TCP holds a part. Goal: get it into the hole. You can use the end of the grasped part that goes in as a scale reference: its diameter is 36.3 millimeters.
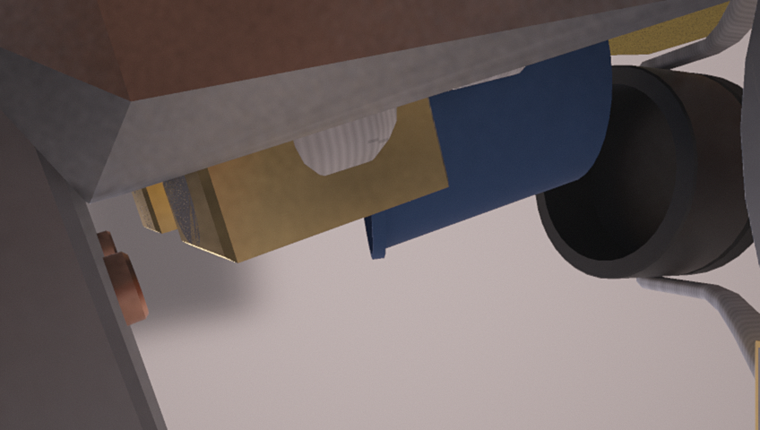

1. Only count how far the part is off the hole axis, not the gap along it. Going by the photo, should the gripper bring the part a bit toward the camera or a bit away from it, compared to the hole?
A bit away from the camera, 9.4 mm.
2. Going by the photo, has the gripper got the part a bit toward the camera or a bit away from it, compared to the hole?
A bit toward the camera, 9.4 mm.
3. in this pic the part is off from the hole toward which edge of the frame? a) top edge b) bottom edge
a
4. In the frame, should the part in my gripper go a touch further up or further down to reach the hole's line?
down
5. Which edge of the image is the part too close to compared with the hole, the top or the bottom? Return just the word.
top
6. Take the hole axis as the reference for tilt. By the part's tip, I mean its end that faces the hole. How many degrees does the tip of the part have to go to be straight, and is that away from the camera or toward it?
14°, away from the camera
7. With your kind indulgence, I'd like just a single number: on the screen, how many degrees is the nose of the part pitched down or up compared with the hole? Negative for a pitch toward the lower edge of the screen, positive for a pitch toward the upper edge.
+10°
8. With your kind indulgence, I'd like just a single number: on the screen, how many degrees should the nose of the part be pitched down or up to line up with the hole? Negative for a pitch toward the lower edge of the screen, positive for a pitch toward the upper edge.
-10°
